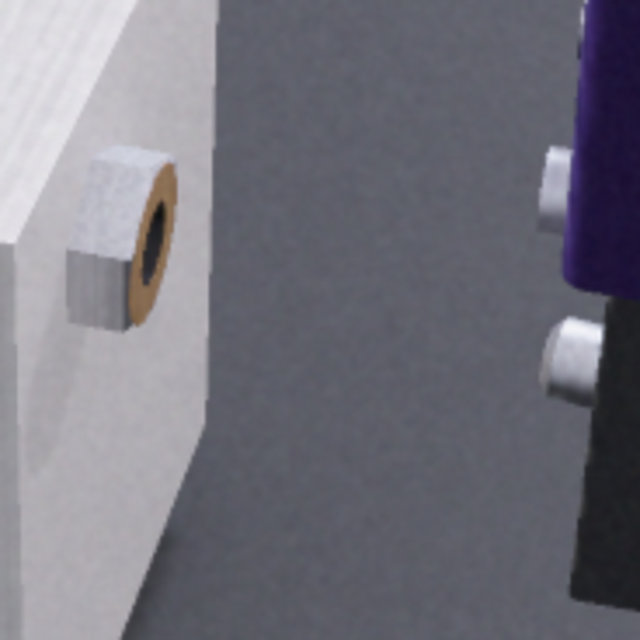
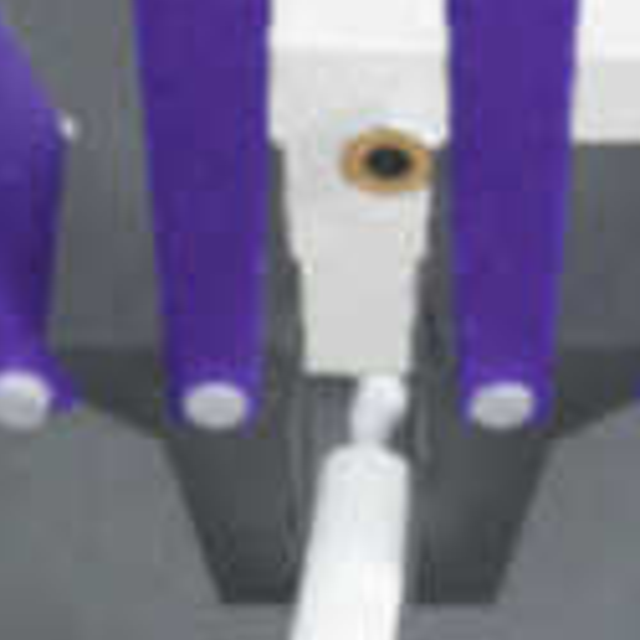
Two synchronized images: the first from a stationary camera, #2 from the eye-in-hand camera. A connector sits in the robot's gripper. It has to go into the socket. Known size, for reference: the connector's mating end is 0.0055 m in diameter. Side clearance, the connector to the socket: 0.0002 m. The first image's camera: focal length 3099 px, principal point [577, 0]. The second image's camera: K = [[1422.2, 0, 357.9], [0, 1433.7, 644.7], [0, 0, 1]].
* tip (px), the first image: [547, 354]
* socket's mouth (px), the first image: [153, 243]
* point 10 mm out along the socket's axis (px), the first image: [300, 271]
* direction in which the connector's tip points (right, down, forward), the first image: [-0.96, -0.23, 0.17]
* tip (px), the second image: [382, 384]
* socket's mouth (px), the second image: [387, 162]
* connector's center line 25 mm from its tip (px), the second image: [349, 594]
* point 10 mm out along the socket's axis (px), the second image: [385, 234]
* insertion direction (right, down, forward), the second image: [0.04, -0.92, 0.40]
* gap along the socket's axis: 27 mm
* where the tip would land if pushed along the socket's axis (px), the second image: [388, 184]
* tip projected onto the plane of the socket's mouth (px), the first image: [153, 280]
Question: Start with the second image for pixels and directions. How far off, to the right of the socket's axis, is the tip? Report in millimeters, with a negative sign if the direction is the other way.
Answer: 0
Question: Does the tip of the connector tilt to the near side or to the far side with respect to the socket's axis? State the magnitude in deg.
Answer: 0 degrees
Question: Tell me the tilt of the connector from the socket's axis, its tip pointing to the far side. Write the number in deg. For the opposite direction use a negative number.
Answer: 0
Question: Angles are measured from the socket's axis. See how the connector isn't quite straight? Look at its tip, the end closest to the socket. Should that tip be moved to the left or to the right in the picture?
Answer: Left
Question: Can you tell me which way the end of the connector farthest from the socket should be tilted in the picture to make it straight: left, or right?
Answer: Right
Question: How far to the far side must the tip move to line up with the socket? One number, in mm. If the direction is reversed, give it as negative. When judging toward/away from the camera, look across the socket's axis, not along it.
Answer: -3
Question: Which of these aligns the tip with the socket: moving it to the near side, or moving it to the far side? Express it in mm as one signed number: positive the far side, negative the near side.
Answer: -3
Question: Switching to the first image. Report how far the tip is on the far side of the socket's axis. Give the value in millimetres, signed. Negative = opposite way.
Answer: 2
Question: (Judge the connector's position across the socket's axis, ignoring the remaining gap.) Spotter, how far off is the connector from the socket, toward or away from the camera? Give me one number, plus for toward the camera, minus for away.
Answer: -2 mm
